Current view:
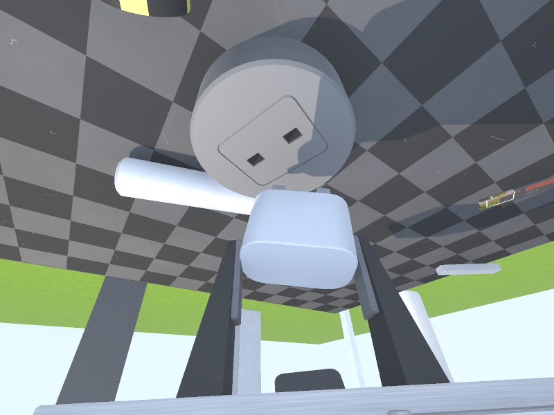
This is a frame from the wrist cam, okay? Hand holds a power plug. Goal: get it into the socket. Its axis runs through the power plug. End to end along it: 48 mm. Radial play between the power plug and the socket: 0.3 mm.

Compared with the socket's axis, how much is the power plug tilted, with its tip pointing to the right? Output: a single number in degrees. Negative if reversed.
7

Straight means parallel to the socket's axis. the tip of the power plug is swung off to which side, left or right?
right

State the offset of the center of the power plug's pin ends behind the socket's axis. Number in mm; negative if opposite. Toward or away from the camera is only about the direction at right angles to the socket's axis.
18

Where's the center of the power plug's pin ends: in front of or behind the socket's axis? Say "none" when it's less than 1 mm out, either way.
Behind

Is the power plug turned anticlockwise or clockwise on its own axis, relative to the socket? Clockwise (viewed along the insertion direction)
Clockwise

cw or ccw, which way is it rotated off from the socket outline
cw

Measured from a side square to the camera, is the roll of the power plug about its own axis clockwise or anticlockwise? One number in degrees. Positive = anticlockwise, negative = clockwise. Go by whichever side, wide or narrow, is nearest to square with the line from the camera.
-2

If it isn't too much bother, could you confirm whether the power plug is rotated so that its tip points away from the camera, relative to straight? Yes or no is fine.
Yes

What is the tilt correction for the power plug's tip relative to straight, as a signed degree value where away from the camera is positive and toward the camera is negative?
-13°

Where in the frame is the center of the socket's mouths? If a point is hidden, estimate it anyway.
[273, 148]

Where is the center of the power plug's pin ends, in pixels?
[300, 189]

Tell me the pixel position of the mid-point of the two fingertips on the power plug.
[296, 243]

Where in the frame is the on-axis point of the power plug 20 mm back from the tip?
[299, 215]

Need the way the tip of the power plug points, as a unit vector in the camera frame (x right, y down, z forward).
[0.10, -0.66, 0.75]

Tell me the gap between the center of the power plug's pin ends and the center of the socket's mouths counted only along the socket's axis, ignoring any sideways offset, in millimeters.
11

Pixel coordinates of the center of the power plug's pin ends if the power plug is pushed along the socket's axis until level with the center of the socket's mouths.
[298, 173]

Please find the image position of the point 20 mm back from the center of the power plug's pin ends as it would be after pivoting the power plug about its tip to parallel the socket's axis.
[305, 222]
